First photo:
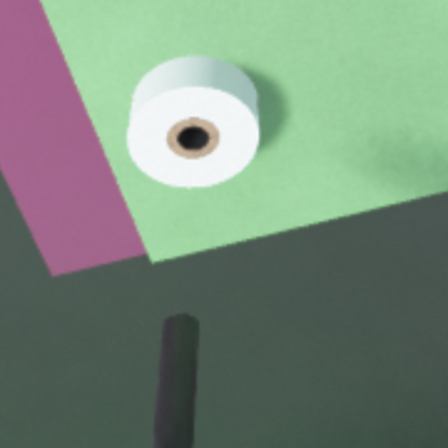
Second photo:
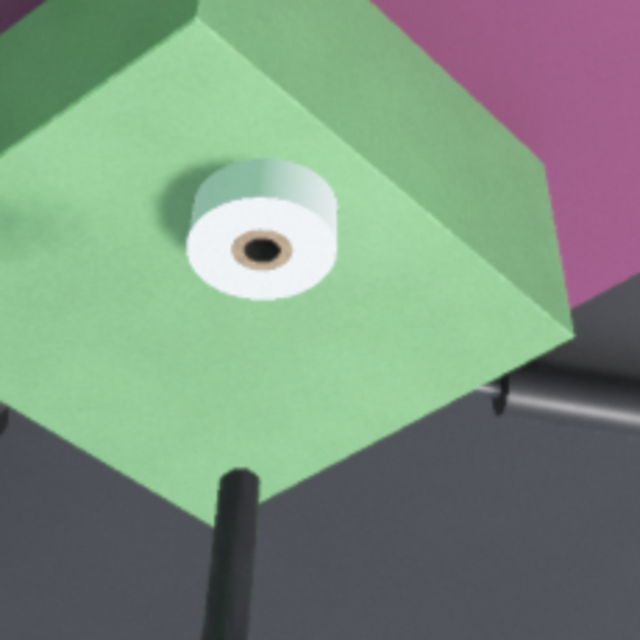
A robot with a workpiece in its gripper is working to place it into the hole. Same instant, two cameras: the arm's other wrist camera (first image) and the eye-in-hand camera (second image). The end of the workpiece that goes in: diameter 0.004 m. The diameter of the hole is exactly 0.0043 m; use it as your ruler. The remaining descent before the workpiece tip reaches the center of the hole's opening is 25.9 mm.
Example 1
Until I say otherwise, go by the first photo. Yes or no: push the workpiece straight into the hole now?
Yes. It's lined up and straight, so push it straight in.
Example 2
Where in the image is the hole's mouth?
[193, 138]
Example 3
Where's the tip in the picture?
[181, 321]
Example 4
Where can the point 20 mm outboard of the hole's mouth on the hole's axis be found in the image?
[184, 273]
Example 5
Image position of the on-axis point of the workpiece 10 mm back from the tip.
[174, 415]
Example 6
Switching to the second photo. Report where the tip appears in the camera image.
[240, 475]
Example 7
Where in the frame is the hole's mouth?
[262, 250]
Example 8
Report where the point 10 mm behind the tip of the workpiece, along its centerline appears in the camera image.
[229, 589]
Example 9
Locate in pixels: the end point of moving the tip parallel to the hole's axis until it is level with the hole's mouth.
[262, 250]
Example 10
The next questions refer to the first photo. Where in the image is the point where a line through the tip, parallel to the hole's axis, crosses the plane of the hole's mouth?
[193, 137]
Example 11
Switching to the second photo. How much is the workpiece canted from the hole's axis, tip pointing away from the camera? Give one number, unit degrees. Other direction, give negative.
0.0
